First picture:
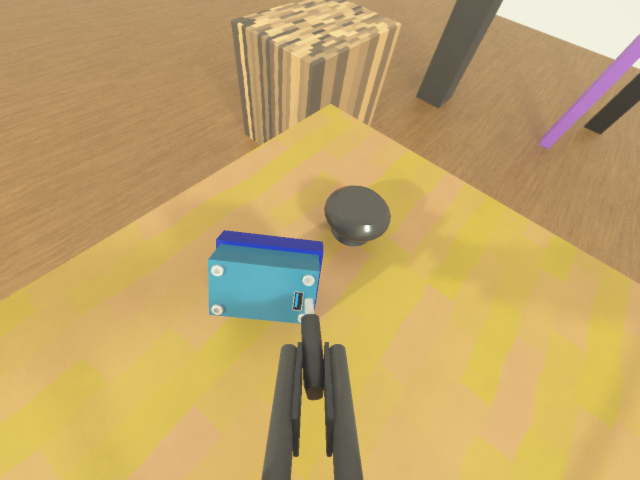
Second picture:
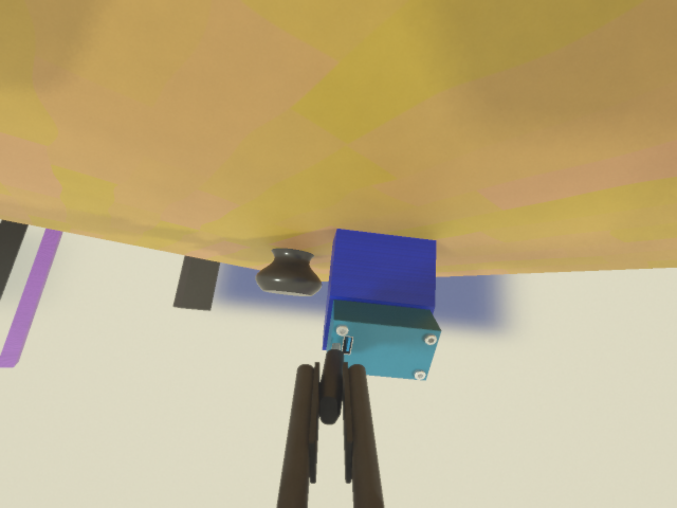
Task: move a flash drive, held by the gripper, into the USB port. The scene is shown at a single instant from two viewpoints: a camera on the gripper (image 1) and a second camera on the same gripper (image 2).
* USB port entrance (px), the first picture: (298, 301)
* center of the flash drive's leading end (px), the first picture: (308, 305)
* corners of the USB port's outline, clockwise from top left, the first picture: (295, 291), (303, 292), (300, 310), (292, 309)
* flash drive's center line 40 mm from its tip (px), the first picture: (314, 376)
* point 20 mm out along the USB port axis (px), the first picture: (295, 324)
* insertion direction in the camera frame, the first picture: [-0.01, -0.36, 0.93]
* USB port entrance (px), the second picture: (347, 345)
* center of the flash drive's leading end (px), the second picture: (336, 353)
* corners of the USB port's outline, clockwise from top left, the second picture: (344, 336), (352, 337), (349, 354), (341, 353)
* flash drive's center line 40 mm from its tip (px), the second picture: (330, 399)
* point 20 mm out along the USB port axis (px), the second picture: (349, 372)
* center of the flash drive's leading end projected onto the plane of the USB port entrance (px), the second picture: (336, 346)
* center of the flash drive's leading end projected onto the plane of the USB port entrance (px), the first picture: (308, 300)
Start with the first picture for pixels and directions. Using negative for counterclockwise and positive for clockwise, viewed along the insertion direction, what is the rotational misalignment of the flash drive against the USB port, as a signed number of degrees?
-7°
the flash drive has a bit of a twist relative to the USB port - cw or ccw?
ccw
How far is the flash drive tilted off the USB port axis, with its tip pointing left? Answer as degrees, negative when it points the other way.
5
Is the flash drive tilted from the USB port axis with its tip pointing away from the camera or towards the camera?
towards
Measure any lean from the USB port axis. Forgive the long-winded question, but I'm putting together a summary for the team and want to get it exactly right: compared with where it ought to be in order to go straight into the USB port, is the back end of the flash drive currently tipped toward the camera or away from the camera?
Away
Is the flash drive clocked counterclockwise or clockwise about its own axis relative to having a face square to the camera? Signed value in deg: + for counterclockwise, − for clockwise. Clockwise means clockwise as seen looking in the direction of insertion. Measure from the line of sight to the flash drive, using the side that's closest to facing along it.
-3
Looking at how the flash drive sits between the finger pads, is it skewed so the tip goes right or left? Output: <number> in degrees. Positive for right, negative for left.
-5
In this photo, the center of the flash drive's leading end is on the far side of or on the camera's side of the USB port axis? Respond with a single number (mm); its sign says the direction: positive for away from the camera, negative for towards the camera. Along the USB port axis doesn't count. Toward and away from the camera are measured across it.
-1.3
